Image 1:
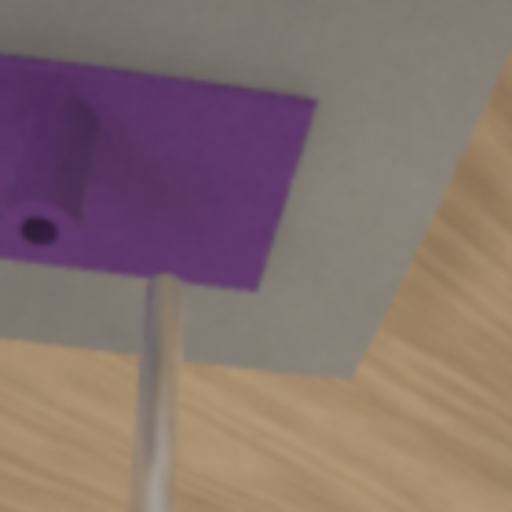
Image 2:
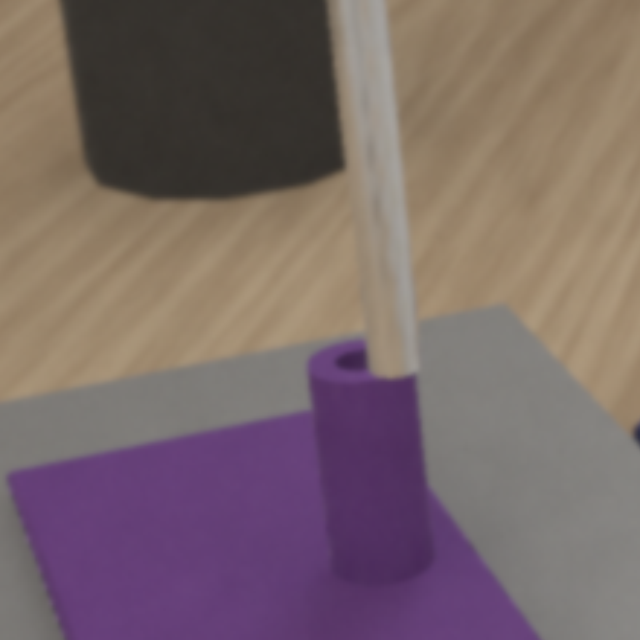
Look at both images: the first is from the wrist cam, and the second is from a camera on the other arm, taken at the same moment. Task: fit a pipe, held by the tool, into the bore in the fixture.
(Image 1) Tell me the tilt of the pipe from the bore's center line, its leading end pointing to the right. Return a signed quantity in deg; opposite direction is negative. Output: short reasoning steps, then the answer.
Leading end at (165, 287)
30 mm back along its center line: (154, 457)
If it were straight, that would be at (154, 457)
The difference has a component of 0.0 px to the right
At about 7.52 px/mm, that's 0.0 / 7.52 = 0.0 mm
Its tail end leans asin(0.0 / 30) = 0° that way
Answer: 0
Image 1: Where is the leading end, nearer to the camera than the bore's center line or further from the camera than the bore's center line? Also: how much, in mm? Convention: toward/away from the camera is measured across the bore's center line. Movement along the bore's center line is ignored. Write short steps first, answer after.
Image 1: leading end at (165, 287), bore at (39, 231)
Image 2: leading end at (395, 366), bore at (360, 360)
Let g be the gap along the axis, d the offset away from image 1's camera, and s the offset to the right in image 1
s ≈ 20.8 mm
In image 1 it looks 4.3 mm out along the axis: 0.72 g + 0.69 d - 0.07 s = 4.3
In image 2 it looks 3.9 mm across the axis (right is positive): -0.98 d + 0.21 s = 3.9
Solving: g = 7.5 mm, d = 0.5 mm
Answer: 0.5 mm further
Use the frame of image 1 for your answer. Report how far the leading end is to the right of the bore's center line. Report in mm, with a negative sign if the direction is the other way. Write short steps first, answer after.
Leading end at (165, 287), bore at (39, 231)
Gap along the axis ≈ 7.5 mm
Pushed straight in, it lands at (168, 252)
Its miss has a component of 130.9 px to the right
Scale that way ≈ 6.3 px/mm
Offset = 130.9 / 6.3 = 20.8 mm
Answer: 20.8
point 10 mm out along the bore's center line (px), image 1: (29, 279)
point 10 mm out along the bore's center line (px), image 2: (351, 284)
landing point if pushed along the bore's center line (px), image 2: (402, 426)
